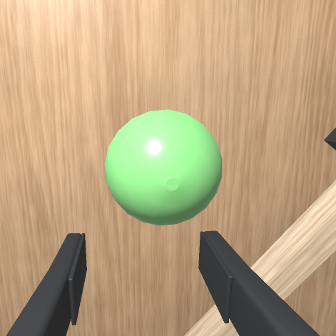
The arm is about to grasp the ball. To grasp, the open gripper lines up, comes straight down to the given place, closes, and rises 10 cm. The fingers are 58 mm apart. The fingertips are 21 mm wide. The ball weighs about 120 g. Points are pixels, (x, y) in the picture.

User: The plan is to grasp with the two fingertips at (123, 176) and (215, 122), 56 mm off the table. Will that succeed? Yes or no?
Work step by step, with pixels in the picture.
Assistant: Way in: a finger hits the ball at (132, 196).
Answer: No
